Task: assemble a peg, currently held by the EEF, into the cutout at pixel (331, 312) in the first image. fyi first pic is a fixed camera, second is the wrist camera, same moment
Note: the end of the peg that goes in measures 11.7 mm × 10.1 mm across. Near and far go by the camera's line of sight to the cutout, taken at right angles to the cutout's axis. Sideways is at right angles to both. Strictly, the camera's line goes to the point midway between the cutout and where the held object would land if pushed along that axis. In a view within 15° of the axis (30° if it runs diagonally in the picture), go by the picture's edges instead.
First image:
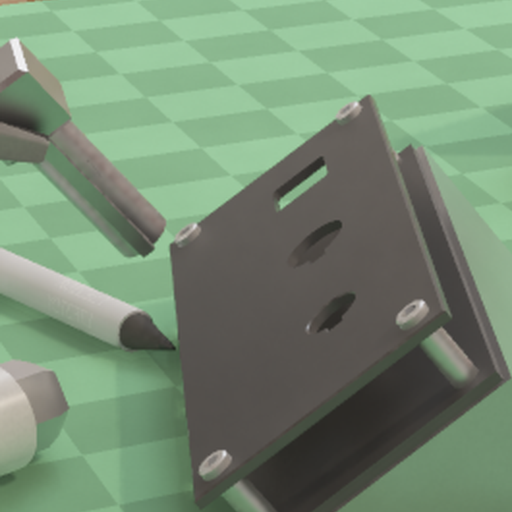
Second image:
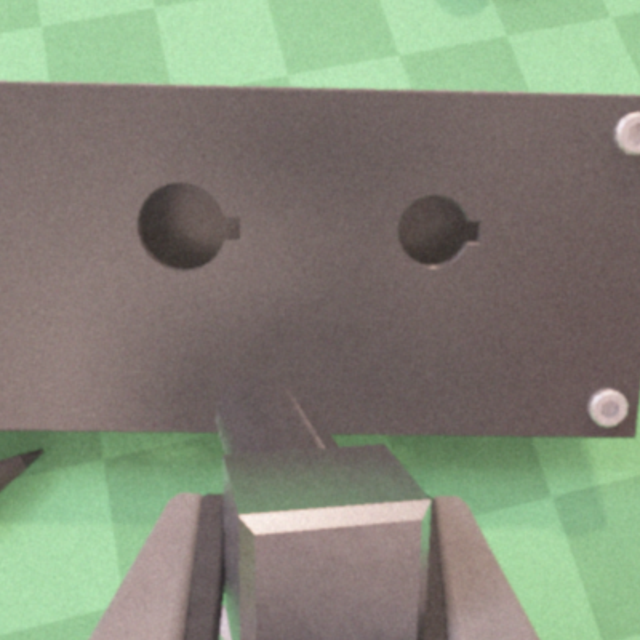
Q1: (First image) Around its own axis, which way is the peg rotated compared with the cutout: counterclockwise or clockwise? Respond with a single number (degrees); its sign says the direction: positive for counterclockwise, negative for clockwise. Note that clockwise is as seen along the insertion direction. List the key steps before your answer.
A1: Across its tip, its midline runs from (121, 253) to (165, 219)
Matched to the cutout, that would run from (121, 253) to (165, 219)
So it's rolled about 0°
So: 0

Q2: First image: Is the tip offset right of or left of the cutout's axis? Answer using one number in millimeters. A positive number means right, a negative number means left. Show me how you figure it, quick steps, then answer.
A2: Tip at (143, 236), cutout at (331, 312)
Gap along the axis ≈ 25.3 mm
Pushed straight in, it lands at (230, 334)
Its miss has a component of 90.4 px left
Scale that way ≈ 5.58 px/mm
Offset = 90.4 / 5.58 = 16.2 mm
So: -16.2

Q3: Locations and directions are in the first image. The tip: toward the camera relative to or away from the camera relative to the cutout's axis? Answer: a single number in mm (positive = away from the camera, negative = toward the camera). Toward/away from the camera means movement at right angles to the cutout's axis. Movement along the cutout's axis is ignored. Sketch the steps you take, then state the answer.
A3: Tip at (143, 236), cutout at (331, 312)
Gap along the axis ≈ 25.3 mm
Pushed straight in, it lands at (230, 334)
Its miss has a component of 48.3 px away from the camera
Scale that way ≈ 1.73 px/mm
Offset = 48.3 / 1.73 = 27.9 mm
So: 27.9

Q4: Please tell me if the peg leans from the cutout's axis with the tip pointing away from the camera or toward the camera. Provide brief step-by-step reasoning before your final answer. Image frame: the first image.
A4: If it were straight, the peg would be seen about 75° from end-on
It's seen about 62° from end-on
Its rear end leans 75 - 62 = 13° toward the camera, so its tip points away from the camera
So: Away
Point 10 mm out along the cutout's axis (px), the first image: (296, 272)
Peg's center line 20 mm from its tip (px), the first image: (74, 165)
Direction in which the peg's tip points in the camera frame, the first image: [0.48, 0.67, 0.56]
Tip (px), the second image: (256, 414)
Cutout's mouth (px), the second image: (433, 231)
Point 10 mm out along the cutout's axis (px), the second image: (443, 238)
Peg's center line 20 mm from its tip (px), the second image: (283, 476)
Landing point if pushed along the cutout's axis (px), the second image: (269, 364)
